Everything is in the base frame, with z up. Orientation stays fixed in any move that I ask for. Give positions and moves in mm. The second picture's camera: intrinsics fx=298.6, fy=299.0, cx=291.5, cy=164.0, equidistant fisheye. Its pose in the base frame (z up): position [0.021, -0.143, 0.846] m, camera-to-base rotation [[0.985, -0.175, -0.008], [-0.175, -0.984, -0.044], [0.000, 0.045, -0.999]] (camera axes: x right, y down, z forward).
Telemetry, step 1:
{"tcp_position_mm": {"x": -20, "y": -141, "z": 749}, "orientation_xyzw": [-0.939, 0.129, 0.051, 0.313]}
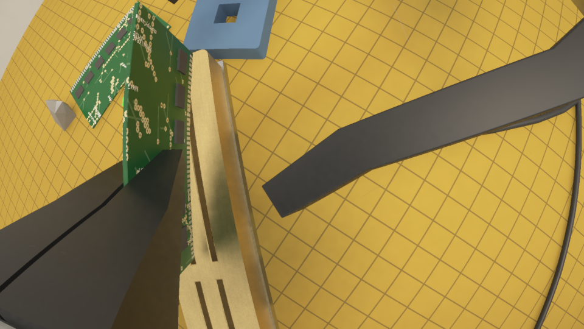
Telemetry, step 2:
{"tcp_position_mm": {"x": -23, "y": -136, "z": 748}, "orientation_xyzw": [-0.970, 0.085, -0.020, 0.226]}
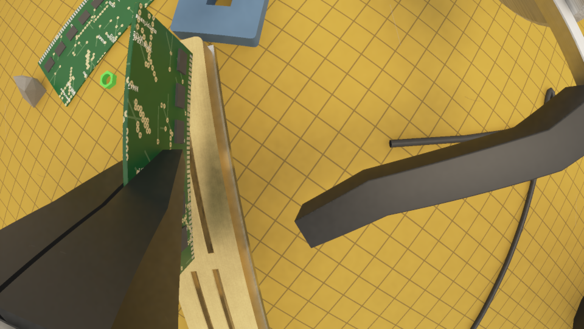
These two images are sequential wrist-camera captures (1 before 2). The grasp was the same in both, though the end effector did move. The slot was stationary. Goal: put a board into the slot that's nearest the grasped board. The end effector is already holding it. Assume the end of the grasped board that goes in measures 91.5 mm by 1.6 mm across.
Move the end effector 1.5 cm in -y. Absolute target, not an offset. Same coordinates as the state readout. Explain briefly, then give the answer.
Now at {"x": -23, "y": -136, "z": 748}
Move by {"x": 0, "y": -15, "z": 0}
x: -23 + 0 = -23
y: -136 - 15 = -151
z: 748 + 0 = 748
Answer: {"x": -23, "y": -151, "z": 748}
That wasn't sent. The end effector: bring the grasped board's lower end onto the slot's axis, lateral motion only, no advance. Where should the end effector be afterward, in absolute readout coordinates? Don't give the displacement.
{"x": -26, "y": -137, "z": 748}
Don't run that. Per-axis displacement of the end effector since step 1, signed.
{"x": -3, "y": 5, "z": -1}
